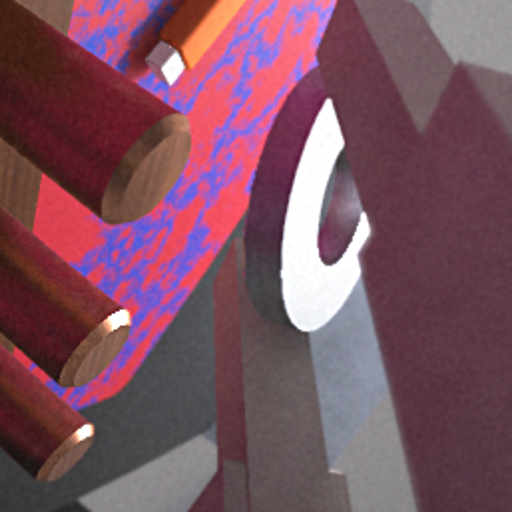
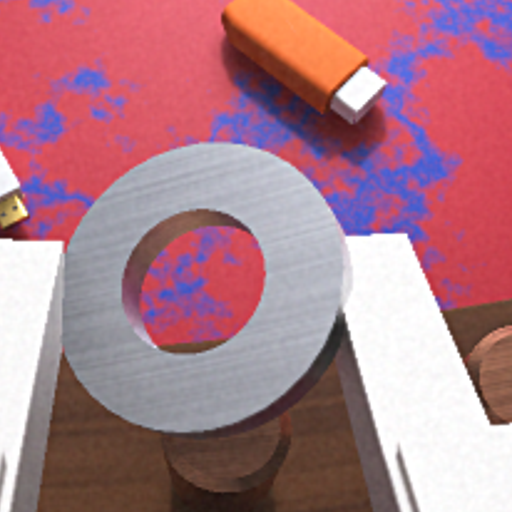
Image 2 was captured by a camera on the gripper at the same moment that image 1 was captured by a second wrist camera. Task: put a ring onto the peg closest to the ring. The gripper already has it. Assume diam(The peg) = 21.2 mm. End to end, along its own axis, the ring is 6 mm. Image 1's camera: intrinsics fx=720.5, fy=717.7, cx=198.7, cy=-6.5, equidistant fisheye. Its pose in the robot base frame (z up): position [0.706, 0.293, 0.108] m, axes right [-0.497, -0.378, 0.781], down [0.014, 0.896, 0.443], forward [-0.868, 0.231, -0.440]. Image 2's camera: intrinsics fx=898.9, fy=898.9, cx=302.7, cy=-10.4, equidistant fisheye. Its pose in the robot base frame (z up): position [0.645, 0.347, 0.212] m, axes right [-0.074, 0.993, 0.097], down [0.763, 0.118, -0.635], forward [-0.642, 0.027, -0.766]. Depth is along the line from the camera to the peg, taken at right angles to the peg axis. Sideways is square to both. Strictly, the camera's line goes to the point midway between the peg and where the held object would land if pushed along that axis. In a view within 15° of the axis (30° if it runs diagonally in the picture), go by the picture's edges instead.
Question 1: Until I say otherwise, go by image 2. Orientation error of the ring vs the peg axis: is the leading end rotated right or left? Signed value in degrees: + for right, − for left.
22
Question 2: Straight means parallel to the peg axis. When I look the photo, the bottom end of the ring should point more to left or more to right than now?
left
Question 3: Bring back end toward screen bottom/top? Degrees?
Toward screen top, 2°
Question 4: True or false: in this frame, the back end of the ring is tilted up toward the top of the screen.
False
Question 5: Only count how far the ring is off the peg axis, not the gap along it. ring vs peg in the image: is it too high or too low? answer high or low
high
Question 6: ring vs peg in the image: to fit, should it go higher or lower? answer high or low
low
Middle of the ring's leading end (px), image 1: [309, 193]
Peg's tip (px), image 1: [157, 177]
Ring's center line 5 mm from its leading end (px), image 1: [337, 199]
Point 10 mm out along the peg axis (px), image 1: [207, 212]
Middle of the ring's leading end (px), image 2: [207, 293]
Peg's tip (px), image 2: [226, 427]
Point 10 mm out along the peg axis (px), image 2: [227, 414]
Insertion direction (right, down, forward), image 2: [-0.10, 0.64, 0.77]
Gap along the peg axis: 19 mm
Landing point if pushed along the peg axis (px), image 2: [207, 333]
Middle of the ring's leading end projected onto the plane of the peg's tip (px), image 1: [216, 134]
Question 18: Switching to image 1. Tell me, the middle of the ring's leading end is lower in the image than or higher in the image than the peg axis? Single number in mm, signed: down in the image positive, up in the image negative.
-11
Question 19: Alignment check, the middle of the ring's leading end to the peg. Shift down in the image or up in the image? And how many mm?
Down, 11 mm
